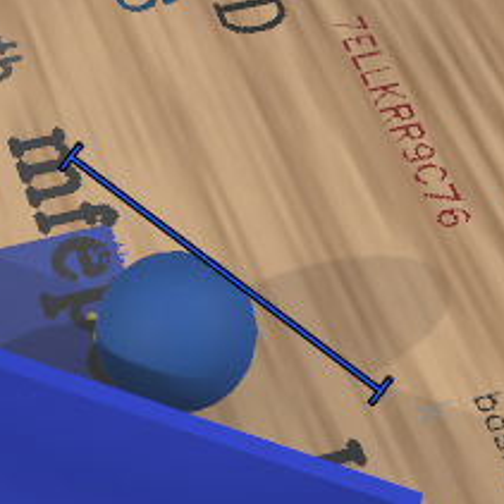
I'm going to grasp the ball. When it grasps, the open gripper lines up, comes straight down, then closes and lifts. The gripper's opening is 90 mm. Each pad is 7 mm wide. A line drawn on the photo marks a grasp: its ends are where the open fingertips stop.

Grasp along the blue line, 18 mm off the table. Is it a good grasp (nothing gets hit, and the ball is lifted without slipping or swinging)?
No.
